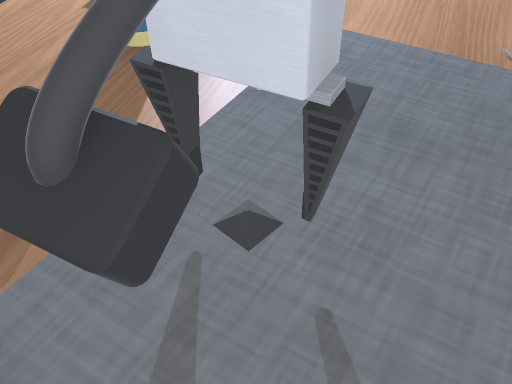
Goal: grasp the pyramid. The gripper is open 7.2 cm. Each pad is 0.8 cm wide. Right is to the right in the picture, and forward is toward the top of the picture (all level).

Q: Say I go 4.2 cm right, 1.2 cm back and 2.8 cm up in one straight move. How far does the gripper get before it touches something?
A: All the way
